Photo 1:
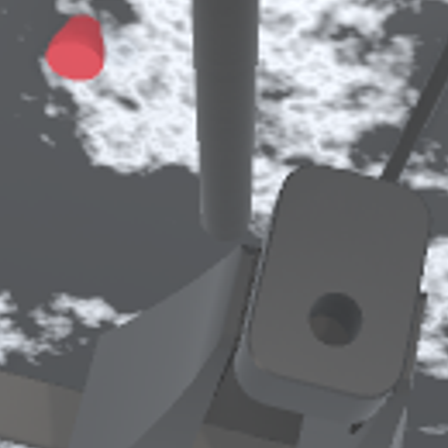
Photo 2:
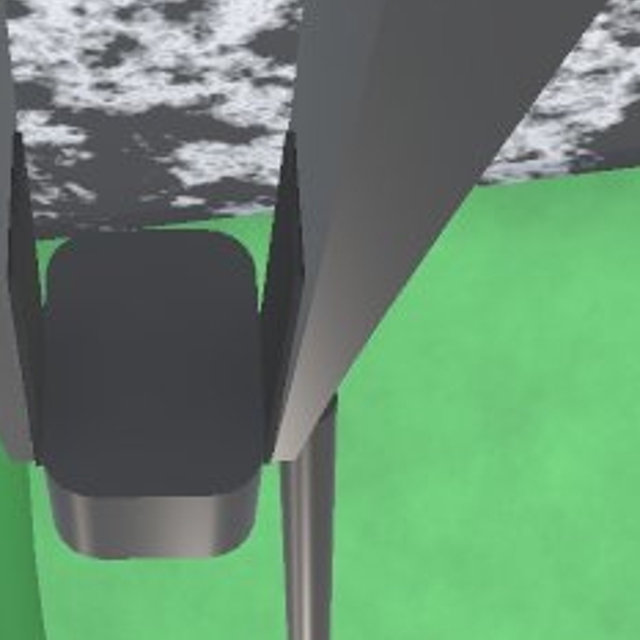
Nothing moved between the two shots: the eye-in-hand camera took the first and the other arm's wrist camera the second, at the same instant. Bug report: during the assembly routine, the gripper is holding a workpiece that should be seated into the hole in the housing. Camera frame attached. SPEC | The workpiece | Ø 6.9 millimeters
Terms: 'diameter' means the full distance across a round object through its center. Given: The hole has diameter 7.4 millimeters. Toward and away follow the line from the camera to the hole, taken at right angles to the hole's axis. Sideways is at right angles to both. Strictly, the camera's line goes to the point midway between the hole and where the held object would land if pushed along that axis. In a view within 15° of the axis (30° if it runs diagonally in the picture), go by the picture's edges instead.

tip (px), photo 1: [226, 216]
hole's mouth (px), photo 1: [335, 319]
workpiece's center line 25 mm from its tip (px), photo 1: [225, 156]
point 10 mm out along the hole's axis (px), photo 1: [347, 299]
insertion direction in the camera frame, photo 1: [-0.13, 0.45, 0.88]
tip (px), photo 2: [306, 397]
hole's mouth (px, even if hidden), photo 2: [150, 478]
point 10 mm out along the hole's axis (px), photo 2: [151, 516]
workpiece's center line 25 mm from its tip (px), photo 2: [307, 498]
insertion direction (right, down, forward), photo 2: [0.00, -0.45, -0.89]
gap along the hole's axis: 0.5 mm
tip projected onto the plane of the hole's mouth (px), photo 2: [307, 395]
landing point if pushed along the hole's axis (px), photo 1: [225, 217]
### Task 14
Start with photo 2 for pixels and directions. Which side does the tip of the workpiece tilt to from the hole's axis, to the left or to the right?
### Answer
left
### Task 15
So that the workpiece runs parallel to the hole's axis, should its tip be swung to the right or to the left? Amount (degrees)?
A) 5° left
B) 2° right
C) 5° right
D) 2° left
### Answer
C
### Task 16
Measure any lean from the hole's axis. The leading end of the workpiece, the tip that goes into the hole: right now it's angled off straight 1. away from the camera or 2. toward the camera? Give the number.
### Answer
1
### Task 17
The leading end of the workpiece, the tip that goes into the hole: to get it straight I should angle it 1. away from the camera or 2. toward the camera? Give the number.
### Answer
2
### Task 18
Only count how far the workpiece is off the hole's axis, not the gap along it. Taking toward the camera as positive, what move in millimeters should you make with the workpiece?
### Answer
11.9 mm
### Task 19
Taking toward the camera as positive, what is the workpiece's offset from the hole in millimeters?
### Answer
-11.9 mm
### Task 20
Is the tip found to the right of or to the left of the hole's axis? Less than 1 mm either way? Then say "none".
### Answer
right
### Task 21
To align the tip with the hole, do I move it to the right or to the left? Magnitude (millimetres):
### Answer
left, 16.4 mm
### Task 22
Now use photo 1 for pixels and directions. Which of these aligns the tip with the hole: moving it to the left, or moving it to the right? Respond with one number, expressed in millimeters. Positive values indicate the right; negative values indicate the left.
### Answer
19.2
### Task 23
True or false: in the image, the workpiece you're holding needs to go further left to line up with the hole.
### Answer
False
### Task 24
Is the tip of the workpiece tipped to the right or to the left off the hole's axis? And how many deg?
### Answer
right, 5°
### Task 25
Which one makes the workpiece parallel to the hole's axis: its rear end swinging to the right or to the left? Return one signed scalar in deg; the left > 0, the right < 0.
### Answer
-5
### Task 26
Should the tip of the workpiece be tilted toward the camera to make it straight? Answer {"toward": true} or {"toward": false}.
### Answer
{"toward": true}
